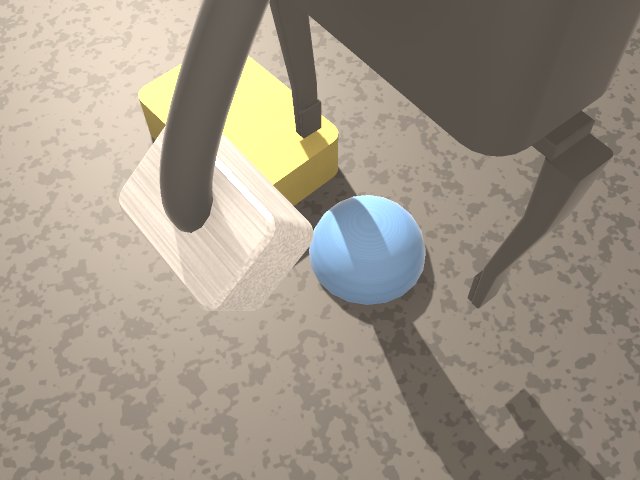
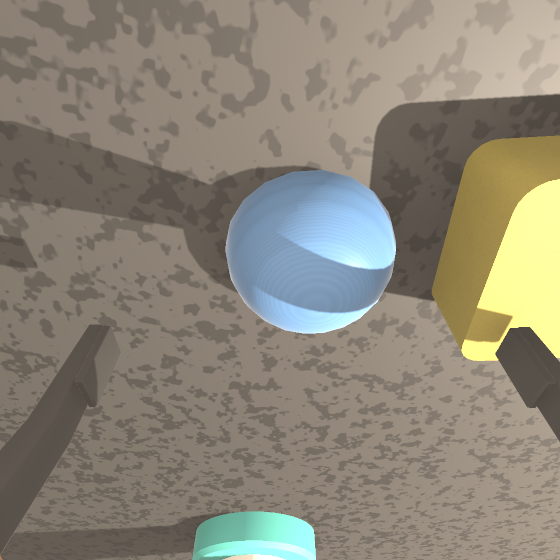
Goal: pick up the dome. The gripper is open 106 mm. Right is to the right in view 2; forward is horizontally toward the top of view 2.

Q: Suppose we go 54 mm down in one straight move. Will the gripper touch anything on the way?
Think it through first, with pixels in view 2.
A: Path of the gripper's tip: [310, 339] to [300, 236]
Height above the table: 30 mm to -24 mm
After 4 mm, a finger hits the bar of soap at [489, 342].
Answer: Yes.
